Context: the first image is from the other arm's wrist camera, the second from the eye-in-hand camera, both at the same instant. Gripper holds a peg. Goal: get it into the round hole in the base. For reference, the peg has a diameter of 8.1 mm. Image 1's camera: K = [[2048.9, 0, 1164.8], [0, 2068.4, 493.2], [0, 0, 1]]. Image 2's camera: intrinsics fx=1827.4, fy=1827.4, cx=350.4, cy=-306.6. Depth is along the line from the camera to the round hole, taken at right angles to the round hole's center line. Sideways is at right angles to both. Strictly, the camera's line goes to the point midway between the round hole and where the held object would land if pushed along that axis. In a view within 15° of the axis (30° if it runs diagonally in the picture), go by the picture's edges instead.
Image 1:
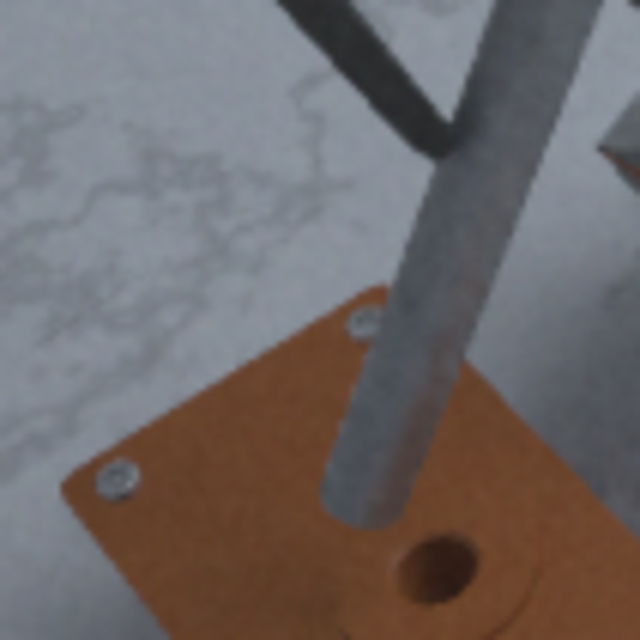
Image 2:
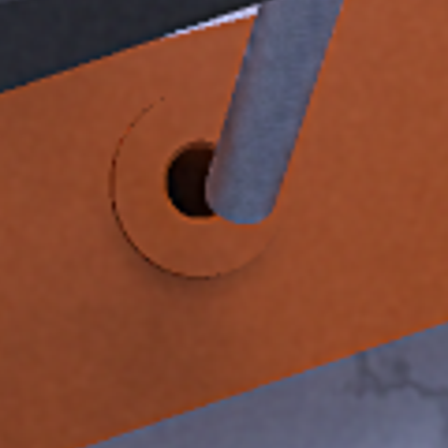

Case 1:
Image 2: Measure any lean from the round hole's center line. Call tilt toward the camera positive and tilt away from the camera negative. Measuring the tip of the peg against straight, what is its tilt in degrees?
+10°
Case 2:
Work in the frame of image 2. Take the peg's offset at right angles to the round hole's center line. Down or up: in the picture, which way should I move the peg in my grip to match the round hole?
up
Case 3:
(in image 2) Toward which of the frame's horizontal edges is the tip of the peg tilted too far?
Toward the bottom edge
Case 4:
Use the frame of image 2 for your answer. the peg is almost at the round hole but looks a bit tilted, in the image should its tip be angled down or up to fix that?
its tip should be angled up.
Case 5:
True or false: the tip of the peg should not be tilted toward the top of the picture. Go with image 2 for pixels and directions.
False
